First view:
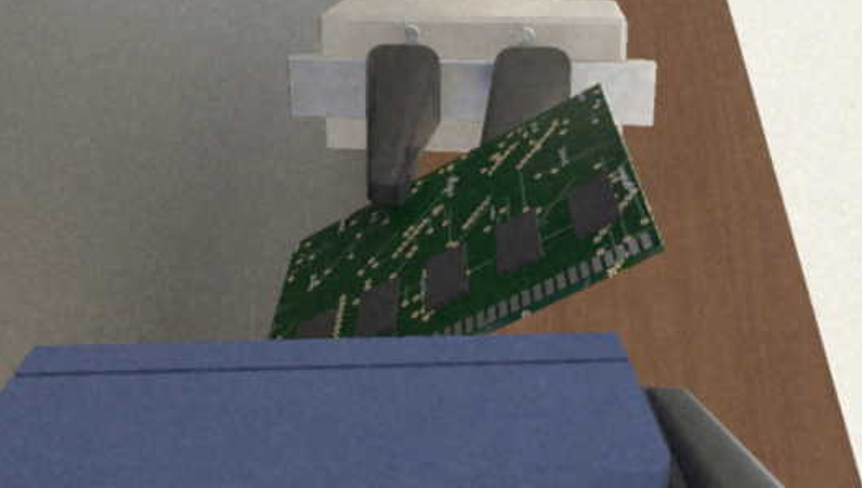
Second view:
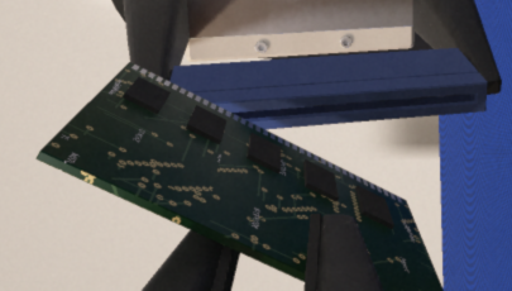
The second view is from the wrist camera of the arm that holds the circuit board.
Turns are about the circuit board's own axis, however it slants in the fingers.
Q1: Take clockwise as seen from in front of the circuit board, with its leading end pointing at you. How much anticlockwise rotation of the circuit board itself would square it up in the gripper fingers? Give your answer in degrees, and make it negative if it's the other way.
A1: -30

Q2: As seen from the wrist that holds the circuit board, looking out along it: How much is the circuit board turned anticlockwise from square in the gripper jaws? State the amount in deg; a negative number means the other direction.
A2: -30

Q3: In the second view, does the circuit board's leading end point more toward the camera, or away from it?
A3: away

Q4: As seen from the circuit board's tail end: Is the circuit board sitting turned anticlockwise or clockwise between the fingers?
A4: clockwise

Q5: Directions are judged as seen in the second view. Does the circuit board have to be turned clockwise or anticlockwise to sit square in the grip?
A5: anticlockwise
